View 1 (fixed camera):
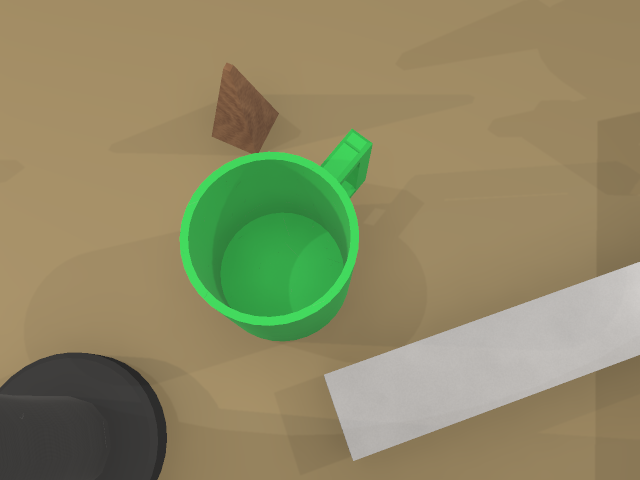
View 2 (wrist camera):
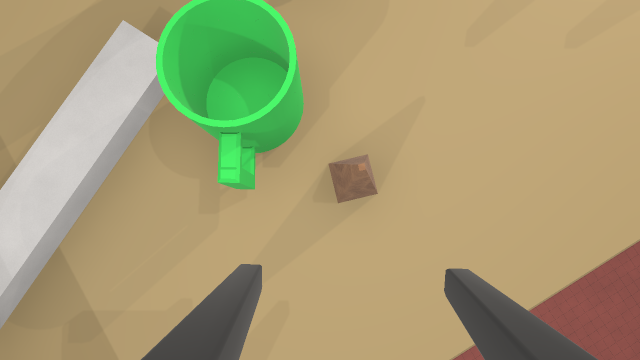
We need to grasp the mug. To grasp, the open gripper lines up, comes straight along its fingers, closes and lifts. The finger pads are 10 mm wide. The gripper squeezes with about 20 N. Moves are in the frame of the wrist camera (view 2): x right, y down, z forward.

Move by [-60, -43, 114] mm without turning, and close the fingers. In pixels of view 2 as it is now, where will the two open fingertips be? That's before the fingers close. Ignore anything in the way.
[190, 159] and [285, 161]

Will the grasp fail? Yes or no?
No

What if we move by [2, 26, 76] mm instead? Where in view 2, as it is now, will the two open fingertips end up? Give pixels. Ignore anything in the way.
[287, 291] and [400, 294]

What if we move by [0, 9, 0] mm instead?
[262, 304] and [444, 308]

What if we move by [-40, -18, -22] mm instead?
[93, 227] and [315, 232]

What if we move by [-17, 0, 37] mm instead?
[232, 254] and [373, 257]

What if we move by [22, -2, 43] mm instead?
[330, 246] and [465, 249]

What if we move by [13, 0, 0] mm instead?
[302, 276] and [484, 280]
